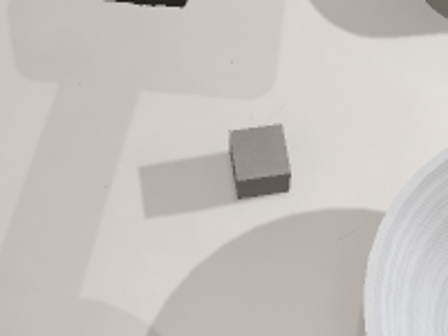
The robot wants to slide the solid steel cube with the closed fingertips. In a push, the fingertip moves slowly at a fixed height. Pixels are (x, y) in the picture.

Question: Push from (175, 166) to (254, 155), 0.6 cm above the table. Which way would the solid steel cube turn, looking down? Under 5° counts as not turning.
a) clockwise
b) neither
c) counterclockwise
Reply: a
